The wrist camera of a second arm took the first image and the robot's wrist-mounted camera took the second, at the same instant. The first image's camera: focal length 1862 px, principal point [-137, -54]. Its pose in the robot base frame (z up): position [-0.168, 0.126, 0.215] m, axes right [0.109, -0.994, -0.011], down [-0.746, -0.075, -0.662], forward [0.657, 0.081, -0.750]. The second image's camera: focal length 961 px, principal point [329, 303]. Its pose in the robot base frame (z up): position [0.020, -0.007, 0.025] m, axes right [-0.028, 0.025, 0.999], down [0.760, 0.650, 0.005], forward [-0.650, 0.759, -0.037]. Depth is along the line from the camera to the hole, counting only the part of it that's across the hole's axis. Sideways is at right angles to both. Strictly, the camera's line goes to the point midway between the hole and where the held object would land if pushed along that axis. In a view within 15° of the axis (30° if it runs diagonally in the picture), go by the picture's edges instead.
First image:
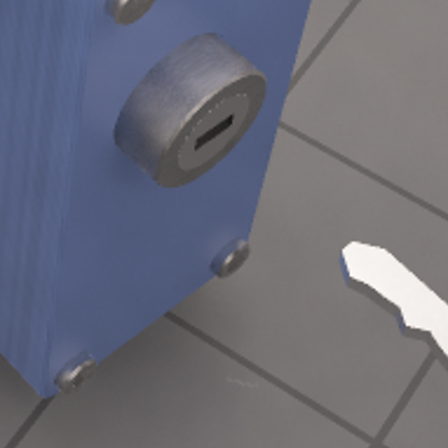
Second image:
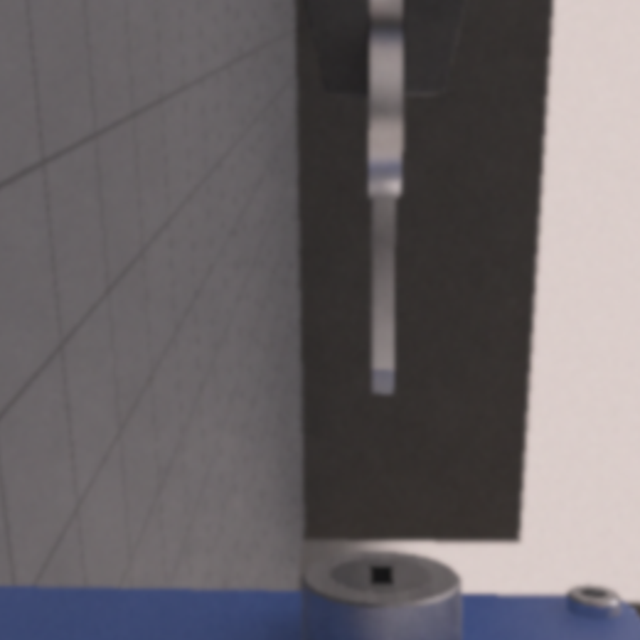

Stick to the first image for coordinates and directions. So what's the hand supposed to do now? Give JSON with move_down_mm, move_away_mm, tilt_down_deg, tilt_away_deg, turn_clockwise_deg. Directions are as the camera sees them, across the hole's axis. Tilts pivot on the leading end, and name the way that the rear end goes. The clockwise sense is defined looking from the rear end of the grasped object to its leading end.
{"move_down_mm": 0.0, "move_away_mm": 0.0, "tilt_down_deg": 0, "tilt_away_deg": 0, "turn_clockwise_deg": 0}
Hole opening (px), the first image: [213, 132]
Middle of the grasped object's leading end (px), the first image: [345, 251]
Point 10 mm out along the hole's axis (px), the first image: [272, 185]
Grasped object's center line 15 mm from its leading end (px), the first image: [445, 341]
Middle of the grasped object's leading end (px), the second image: [382, 392]
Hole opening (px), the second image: [381, 575]
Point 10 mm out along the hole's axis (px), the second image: [381, 491]
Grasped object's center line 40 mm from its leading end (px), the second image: [384, 44]
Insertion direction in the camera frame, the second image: [0.00, 1.00, 0.06]
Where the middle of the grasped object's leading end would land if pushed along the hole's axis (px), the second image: [381, 575]
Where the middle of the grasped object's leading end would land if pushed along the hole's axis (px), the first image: [213, 131]
